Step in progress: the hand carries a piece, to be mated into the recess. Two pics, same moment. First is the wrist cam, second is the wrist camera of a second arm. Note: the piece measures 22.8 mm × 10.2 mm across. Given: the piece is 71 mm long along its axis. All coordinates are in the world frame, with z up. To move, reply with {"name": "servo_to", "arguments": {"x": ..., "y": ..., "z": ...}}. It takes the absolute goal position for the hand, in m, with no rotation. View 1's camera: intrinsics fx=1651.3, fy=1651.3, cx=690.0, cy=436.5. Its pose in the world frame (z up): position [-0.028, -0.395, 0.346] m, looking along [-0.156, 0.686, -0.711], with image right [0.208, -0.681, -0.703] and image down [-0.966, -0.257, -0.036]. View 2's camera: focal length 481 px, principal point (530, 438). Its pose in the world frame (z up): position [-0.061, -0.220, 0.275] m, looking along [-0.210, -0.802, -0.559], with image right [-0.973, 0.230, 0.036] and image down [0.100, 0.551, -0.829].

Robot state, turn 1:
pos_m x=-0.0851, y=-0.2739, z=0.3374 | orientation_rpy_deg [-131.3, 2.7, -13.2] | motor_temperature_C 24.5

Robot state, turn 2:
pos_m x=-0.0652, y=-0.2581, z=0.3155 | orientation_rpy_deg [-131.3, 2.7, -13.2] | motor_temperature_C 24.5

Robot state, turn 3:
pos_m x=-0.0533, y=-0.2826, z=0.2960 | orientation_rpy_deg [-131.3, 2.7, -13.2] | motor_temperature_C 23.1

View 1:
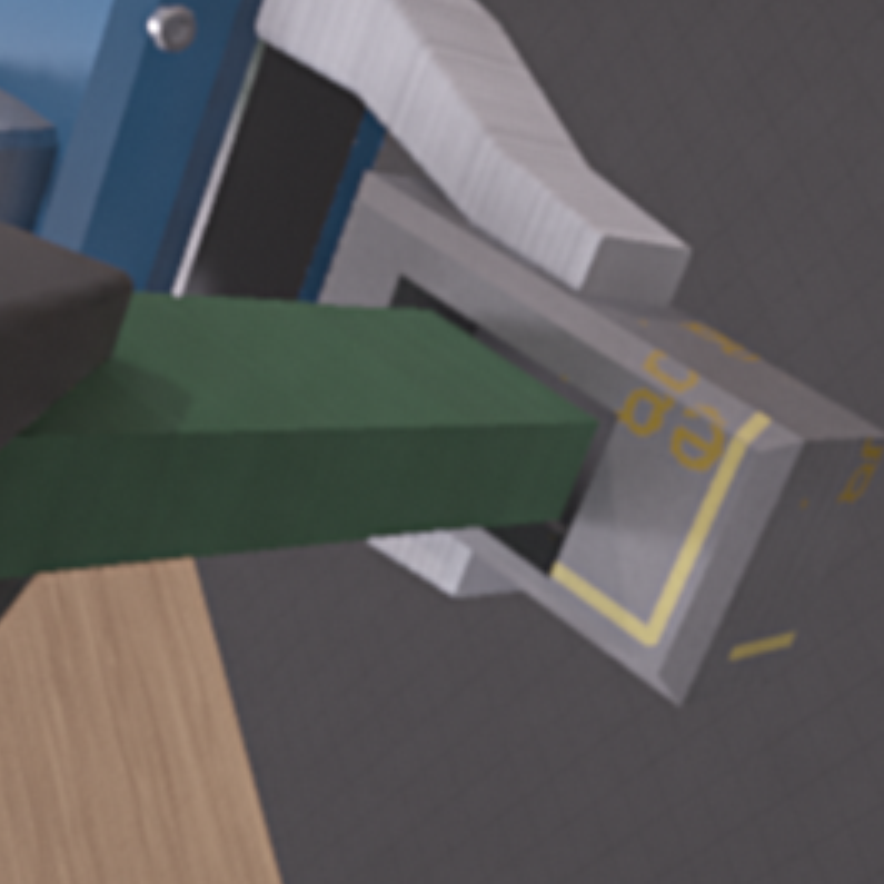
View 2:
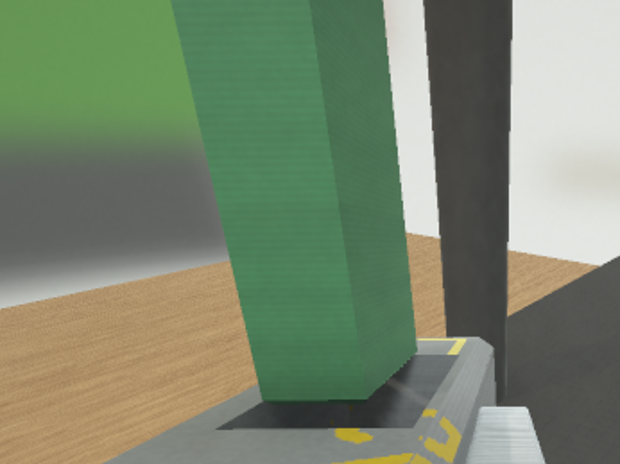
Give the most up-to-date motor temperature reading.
23.1 C
